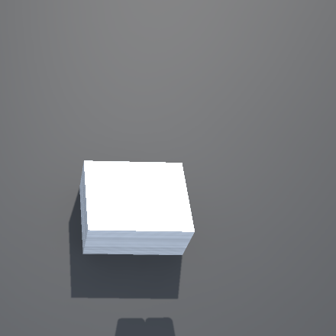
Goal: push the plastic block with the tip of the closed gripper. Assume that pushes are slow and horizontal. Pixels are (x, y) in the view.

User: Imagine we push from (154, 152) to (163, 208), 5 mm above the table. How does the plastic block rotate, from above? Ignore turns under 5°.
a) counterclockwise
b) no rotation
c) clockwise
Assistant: c
